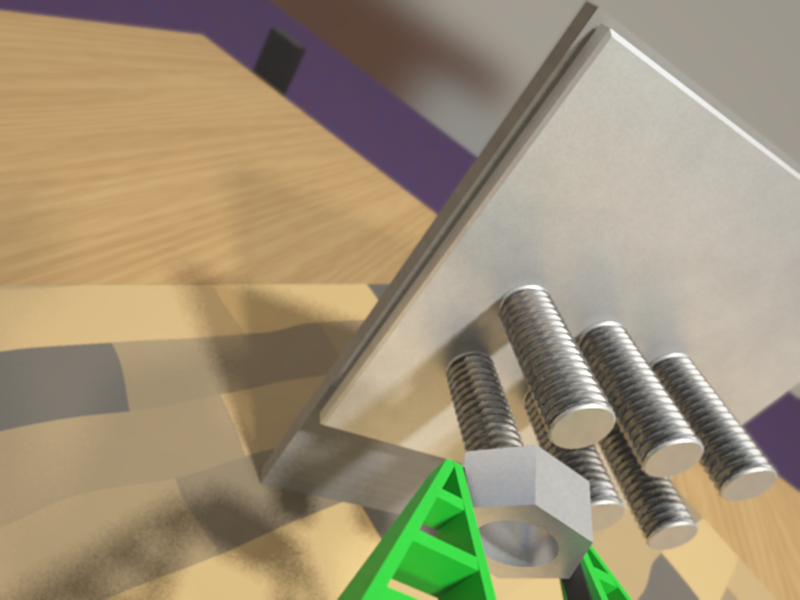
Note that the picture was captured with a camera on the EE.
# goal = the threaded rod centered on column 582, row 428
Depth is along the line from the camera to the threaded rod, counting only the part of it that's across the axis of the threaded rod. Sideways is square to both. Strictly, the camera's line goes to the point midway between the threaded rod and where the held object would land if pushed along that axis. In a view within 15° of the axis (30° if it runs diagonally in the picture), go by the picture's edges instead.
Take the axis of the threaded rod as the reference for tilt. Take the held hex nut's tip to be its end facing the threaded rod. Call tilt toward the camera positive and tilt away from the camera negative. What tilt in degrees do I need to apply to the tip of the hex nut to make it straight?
+8°

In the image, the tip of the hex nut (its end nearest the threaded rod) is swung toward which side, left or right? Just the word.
right

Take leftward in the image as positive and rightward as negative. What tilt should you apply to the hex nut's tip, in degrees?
17°

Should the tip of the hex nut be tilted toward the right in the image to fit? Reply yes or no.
no

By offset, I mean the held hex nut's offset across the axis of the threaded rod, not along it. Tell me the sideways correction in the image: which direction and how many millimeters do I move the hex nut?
Right, 17.8 mm

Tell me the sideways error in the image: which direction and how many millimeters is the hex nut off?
Left, 17.8 mm
